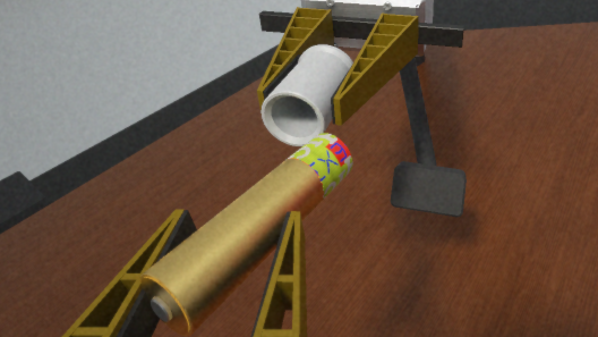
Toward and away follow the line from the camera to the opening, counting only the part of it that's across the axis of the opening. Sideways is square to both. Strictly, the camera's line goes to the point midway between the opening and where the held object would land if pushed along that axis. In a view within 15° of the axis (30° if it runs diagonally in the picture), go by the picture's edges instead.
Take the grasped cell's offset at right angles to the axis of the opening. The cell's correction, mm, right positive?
-19.5 mm

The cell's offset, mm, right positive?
19.5 mm

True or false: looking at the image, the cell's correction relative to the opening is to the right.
False

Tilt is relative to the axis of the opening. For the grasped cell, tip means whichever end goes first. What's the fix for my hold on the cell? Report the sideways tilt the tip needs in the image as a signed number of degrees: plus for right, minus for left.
-16°

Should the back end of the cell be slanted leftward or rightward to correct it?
It should be slanted rightward.

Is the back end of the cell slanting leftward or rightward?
It slants leftward.
